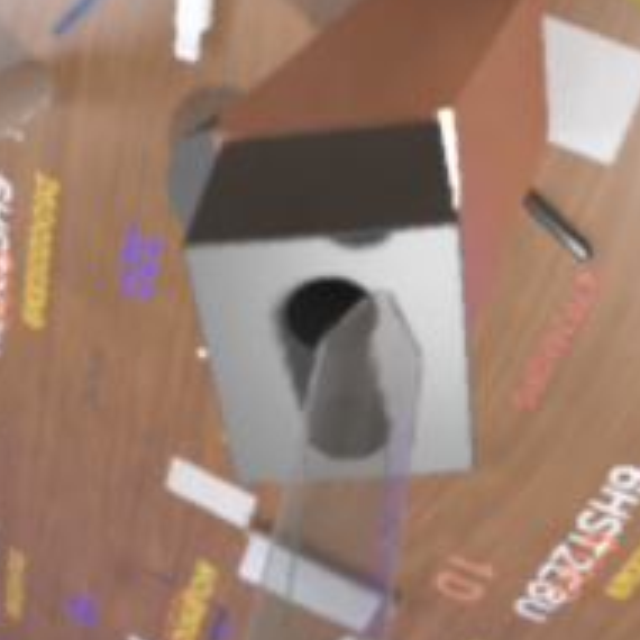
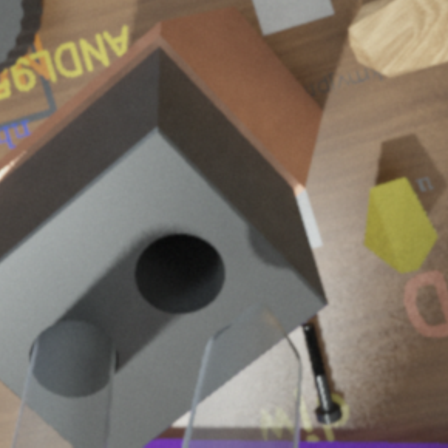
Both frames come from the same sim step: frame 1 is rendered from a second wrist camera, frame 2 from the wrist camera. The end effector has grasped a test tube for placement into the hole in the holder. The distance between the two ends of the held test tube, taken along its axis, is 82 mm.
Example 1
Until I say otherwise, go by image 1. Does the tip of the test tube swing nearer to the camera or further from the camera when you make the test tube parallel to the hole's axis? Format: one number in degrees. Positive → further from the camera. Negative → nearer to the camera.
9

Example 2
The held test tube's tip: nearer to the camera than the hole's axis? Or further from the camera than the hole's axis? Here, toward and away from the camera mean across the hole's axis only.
Nearer

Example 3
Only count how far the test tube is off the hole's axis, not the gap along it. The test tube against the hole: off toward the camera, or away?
toward the camera

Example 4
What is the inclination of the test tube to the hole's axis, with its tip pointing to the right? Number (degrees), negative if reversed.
6

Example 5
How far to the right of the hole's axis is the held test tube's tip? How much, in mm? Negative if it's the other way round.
7.8
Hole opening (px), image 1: (331, 315)
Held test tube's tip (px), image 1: (381, 297)
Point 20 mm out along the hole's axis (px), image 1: (325, 389)
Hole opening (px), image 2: (180, 274)
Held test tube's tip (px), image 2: (260, 313)
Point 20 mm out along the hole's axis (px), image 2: (182, 348)
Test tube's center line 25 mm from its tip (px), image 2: (244, 422)
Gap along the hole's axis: 10.0 mm
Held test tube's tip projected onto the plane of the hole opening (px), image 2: (254, 278)
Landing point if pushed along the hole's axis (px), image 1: (381, 264)

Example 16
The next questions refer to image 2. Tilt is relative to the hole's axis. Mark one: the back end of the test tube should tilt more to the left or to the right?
right

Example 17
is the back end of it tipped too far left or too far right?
left

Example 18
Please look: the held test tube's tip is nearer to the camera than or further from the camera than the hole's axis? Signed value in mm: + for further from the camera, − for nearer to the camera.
2.1
